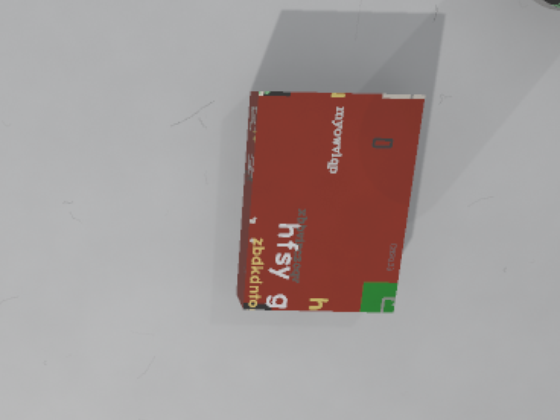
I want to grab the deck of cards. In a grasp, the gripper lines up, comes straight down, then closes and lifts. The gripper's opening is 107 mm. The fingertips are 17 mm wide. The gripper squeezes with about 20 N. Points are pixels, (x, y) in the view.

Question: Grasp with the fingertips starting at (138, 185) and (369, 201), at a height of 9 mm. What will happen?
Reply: A finger hits the deck of cards on the way in.
